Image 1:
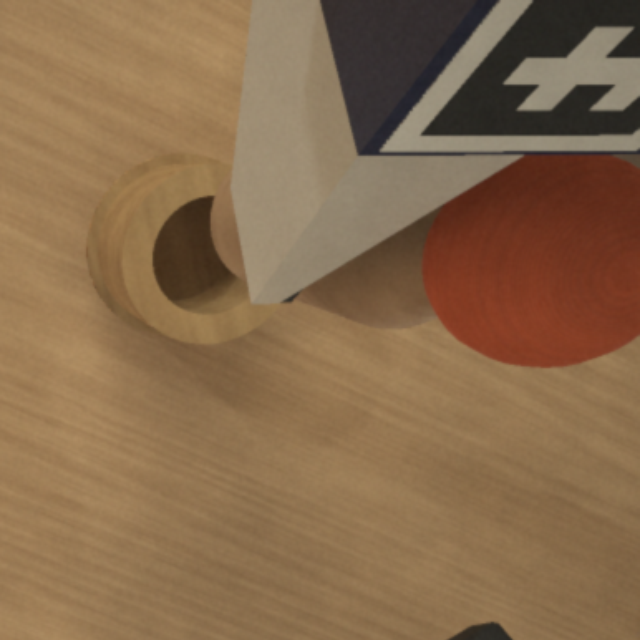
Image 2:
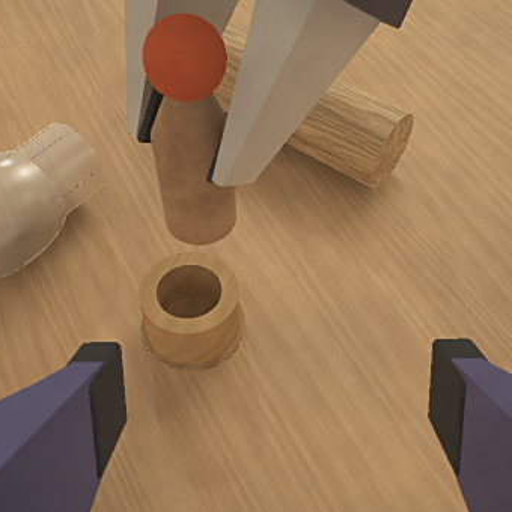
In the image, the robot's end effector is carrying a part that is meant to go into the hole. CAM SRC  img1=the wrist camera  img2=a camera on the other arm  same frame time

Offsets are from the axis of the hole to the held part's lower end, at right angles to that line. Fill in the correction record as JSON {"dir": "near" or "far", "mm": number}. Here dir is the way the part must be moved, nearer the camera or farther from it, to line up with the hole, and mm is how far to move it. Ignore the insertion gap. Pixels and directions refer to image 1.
{"dir": "far", "mm": 1.6}
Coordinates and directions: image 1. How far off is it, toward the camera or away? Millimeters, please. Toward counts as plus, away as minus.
+1.6 mm
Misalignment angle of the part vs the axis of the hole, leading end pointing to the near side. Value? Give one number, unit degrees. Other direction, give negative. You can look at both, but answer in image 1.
1
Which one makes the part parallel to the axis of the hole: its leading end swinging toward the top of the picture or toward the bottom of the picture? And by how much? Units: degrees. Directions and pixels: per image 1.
down, 1°
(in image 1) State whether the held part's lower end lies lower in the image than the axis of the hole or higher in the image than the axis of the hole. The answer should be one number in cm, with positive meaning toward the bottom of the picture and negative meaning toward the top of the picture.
-0.82
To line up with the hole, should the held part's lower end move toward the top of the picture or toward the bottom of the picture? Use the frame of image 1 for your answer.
down
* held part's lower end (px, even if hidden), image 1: (279,215)
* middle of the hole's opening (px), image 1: (211,256)
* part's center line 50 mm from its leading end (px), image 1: (509,254)
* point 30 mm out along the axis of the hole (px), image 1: (281,275)
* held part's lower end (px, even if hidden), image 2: (200,218)
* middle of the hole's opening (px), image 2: (189,290)
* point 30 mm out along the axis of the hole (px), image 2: (181,230)
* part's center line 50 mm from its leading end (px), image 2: (186,75)
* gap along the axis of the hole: 2.76 cm
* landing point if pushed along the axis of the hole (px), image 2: (205,274)
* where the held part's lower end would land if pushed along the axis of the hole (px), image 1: (214,207)
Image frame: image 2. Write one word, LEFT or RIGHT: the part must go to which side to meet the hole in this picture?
LEFT
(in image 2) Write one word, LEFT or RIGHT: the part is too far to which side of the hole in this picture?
RIGHT
